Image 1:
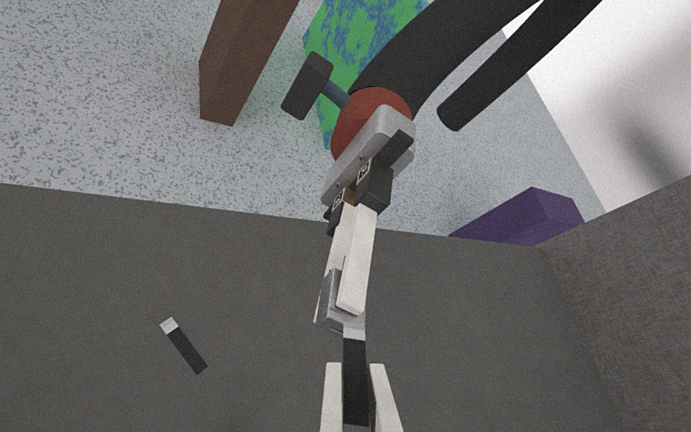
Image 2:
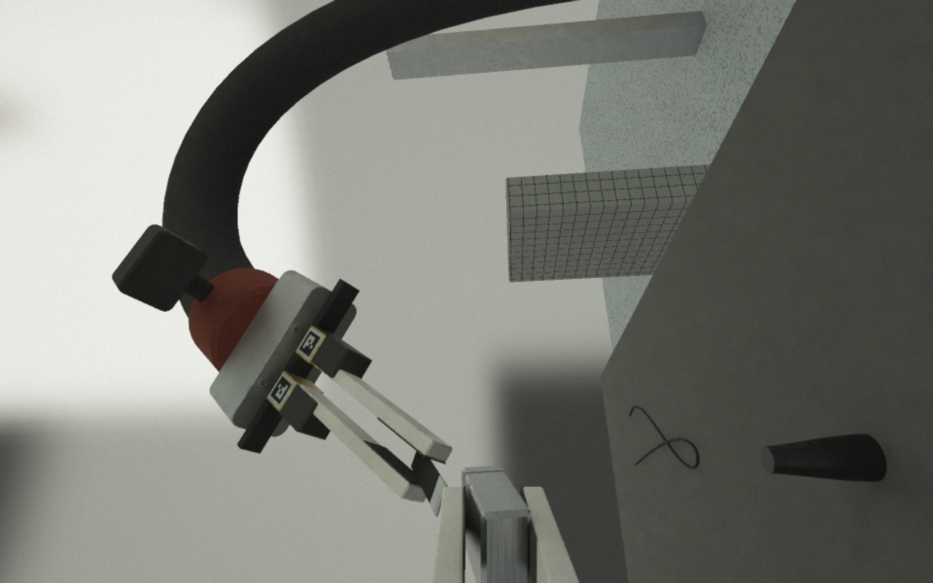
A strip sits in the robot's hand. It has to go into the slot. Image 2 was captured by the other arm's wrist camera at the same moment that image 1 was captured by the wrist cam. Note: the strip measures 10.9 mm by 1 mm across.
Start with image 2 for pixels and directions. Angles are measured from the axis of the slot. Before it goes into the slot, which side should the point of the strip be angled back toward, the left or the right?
It should be angled back toward the left.
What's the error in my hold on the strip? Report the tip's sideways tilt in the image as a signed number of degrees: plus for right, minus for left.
7°
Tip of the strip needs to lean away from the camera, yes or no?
No
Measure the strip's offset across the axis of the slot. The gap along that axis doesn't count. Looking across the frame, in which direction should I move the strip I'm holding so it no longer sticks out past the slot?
To the right.
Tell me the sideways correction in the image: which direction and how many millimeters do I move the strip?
Right, 13.0 mm
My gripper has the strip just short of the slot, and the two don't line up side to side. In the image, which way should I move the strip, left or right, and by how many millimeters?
Right, 13.0 mm
